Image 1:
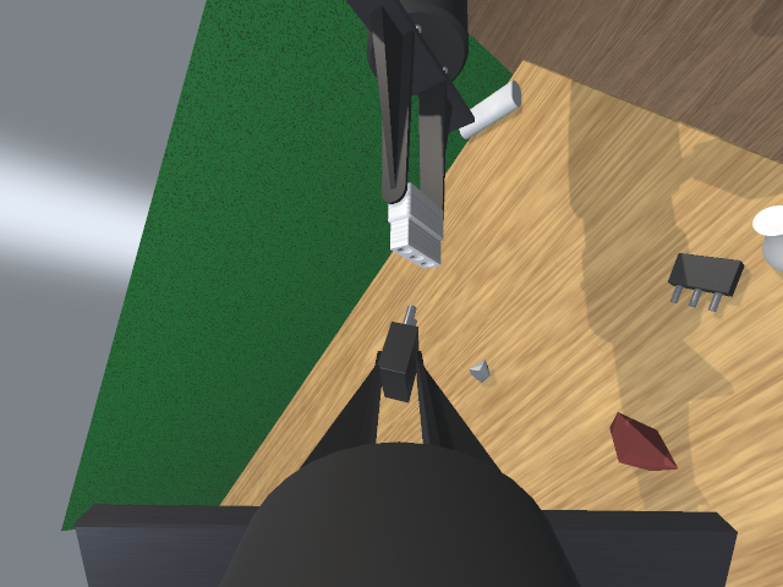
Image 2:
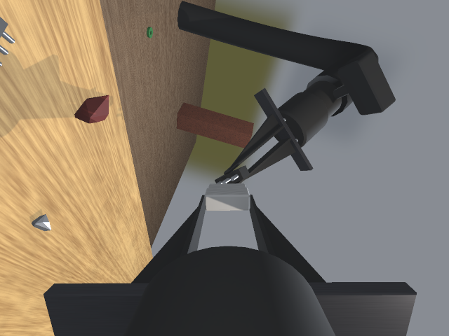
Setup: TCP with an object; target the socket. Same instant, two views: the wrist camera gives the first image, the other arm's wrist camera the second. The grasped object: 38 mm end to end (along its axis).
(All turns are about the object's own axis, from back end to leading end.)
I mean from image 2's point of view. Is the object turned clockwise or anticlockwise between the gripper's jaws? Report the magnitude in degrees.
4° clockwise
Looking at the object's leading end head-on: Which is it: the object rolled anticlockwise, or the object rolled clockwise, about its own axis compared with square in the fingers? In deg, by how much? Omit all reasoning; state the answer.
4° clockwise
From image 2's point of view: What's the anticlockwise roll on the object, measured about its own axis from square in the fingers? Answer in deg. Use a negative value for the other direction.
-4
